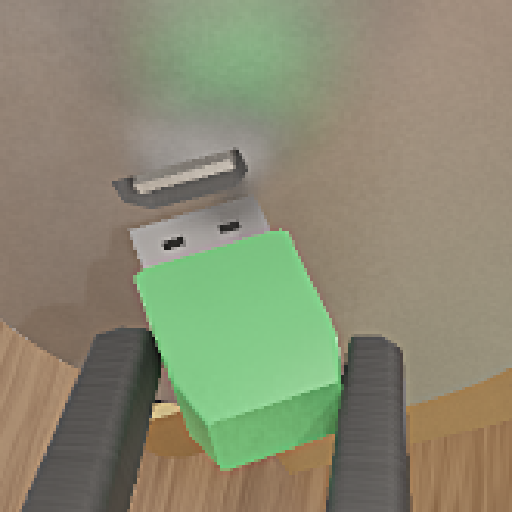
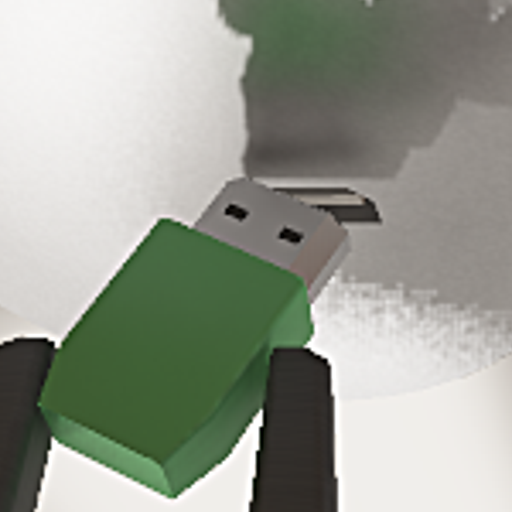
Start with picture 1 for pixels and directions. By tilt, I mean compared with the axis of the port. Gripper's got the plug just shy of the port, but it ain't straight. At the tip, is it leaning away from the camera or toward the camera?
Away

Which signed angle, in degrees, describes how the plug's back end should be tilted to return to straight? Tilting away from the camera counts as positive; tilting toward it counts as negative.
+7°

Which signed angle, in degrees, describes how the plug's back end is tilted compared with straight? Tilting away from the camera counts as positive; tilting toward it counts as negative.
-7°

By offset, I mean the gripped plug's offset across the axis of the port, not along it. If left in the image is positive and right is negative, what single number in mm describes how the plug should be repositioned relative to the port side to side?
+1.4 mm

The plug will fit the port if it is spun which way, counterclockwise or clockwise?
counterclockwise

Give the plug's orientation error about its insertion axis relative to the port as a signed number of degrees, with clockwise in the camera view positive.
13°

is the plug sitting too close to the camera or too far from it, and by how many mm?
too far from the camera, 3.2 mm

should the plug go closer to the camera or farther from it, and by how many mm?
closer to the camera, 3.2 mm

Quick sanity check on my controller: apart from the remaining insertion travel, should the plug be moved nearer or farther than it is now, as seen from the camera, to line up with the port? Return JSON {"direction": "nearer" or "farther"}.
{"direction": "nearer"}

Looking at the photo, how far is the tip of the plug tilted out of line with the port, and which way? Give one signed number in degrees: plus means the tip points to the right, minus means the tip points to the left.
-16°

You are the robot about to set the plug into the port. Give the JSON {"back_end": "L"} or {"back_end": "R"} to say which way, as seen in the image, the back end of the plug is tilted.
{"back_end": "R"}
